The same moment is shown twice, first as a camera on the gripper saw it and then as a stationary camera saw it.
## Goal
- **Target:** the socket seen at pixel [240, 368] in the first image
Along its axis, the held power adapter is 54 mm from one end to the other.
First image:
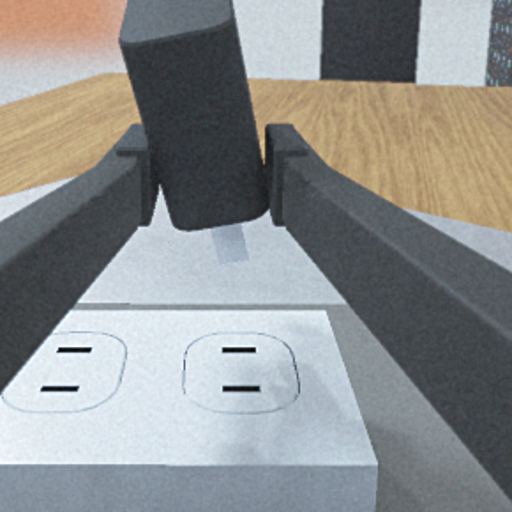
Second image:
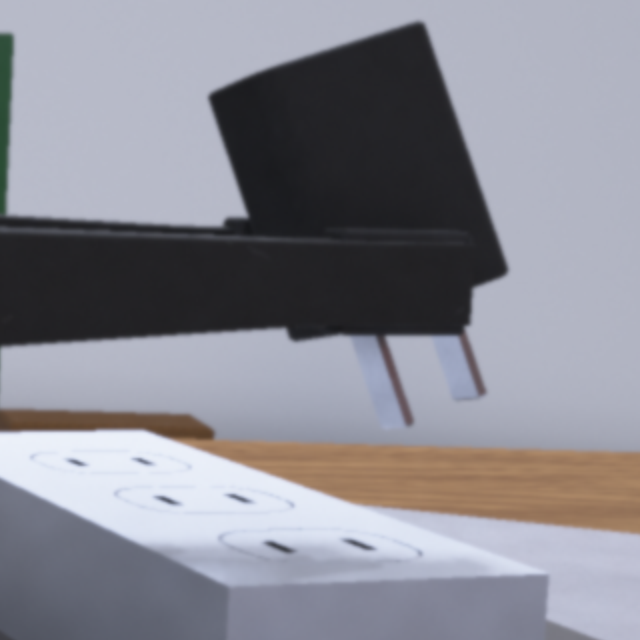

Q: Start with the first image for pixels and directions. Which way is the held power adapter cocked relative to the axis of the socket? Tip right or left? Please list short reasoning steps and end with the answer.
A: Tip at (232, 241)
50 mm back along its center line: (181, 23)
If it were straight, that would be at (234, 0)
The difference has a component of 49.2 px left
At about 5.4 px/mm, that's 49.2 / 5.4 = 9.1 mm
Its back end leans asin(9.1 / 50) = 10° that way, so its tip points right
Final answer: Right
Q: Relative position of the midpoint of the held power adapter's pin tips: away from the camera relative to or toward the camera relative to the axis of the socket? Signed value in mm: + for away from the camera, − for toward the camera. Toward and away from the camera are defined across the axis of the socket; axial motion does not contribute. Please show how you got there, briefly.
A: The first image: tip at (232, 241), socket at (240, 368)
The second image: tip at (434, 413), socket at (319, 545)
Let g be the gap along the axis, d the offset away from the first image's camera, and s the offset to the right in the first image
s ≈ -1.7 mm
In the first image it looks 25.4 mm out along the axis: 0.84 g + 0.54 d = 25.4
In the second image it looks 14.9 mm across the axis (right is positive): 0.86 d + 0.51 s = 14.9
Solving: g = 18.5 mm, d = 18.3 mm
Final answer: 18.3
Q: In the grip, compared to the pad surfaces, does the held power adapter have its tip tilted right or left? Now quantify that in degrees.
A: 11 degrees right
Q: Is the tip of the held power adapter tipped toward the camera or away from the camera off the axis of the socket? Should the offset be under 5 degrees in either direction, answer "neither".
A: Away
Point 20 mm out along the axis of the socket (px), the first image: (241, 271)
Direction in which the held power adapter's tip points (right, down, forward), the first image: [0.19, 0.84, 0.51]
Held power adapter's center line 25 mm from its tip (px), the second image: (378, 247)
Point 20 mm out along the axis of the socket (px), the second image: (327, 404)
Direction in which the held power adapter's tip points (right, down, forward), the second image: [0.32, 0.95, -0.02]
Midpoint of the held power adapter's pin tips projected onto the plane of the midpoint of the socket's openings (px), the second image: (426, 540)
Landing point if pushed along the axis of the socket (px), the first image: (232, 320)
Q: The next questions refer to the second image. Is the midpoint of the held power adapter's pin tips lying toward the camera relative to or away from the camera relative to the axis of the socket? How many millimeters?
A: 11.2 mm away
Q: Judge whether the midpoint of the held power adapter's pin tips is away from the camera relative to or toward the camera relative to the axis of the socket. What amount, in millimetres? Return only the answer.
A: 11.2 mm away
